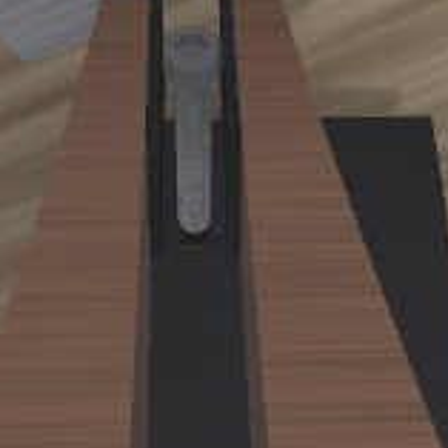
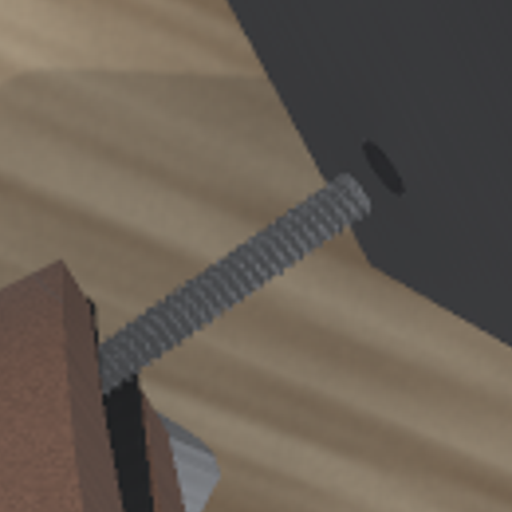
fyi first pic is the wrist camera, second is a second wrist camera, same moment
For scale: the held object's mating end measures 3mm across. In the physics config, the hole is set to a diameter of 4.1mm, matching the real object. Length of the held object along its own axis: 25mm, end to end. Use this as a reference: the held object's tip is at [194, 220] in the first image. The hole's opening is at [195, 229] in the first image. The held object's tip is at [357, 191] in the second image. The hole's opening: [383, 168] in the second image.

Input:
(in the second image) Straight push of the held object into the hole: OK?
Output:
Yes. It's lined up and straight, so slide it straight in.
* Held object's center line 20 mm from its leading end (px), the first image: [192, 81]
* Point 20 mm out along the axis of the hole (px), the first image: [193, 94]
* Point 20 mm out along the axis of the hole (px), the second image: [108, 359]
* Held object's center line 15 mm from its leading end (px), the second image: [150, 335]
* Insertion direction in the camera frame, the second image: [0.82, -0.56, 0.11]
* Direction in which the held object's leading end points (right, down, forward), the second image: [0.82, -0.56, 0.11]
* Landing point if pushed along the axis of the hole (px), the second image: [387, 170]
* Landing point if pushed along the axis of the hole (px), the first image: [195, 233]
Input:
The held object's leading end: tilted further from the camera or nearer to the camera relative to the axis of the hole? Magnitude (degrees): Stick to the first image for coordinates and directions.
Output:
0 degrees
